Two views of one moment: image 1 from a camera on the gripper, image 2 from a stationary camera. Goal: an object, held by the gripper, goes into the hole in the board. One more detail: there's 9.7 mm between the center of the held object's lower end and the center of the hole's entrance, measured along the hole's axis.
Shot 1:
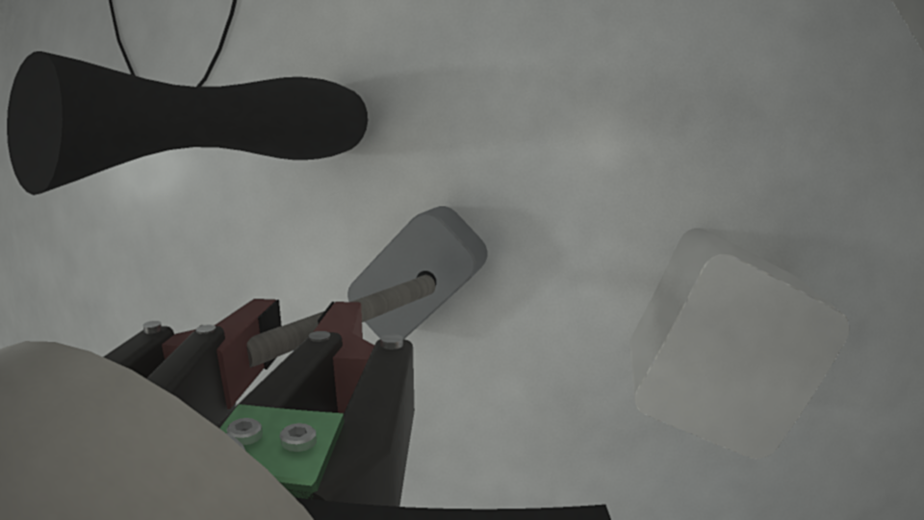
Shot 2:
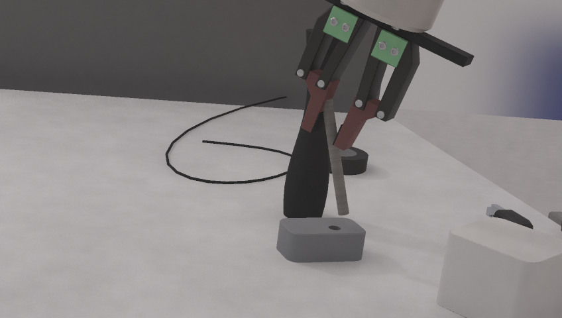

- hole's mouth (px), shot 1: x=426, y=281
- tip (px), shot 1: x=427, y=284
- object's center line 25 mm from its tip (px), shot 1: x=378, y=303
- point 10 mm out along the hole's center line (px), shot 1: x=416, y=288
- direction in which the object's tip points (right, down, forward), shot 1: [0.55, -0.19, 0.81]
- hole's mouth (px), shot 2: x=334, y=227
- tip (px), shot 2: x=343, y=214
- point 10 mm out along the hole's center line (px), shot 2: x=336, y=213
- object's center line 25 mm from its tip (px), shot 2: x=338, y=175
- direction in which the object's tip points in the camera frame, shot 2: [0.15, 0.98, 0.13]
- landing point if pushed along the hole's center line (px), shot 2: x=341, y=228
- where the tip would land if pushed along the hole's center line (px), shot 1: x=436, y=277
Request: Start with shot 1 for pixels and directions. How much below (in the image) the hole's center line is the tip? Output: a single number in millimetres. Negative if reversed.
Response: -2
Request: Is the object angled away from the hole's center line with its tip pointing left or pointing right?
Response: right
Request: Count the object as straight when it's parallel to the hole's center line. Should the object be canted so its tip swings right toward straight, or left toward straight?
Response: Left
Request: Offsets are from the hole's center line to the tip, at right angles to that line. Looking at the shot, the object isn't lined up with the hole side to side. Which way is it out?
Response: Right
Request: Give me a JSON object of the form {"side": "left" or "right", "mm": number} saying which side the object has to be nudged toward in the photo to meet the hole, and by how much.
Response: {"side": "left", "mm": 4}
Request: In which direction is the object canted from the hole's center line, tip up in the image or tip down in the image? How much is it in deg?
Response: 0°
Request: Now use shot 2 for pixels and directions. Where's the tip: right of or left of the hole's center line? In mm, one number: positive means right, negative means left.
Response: +4
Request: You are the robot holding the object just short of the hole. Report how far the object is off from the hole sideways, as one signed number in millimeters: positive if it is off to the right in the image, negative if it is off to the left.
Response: +4 mm
